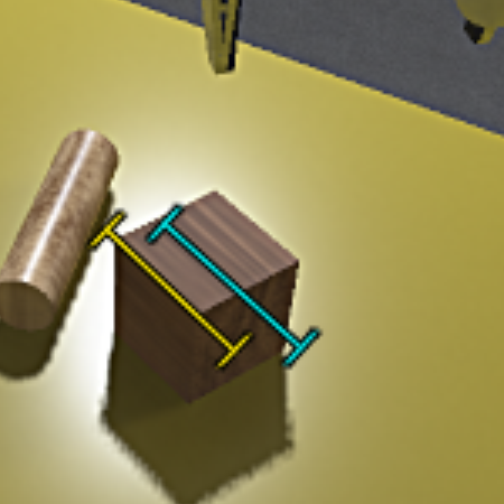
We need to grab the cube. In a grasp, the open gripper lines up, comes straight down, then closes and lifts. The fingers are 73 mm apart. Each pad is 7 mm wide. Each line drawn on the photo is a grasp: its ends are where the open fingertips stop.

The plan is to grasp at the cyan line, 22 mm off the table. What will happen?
It's held firmly, and lifts cleanly.
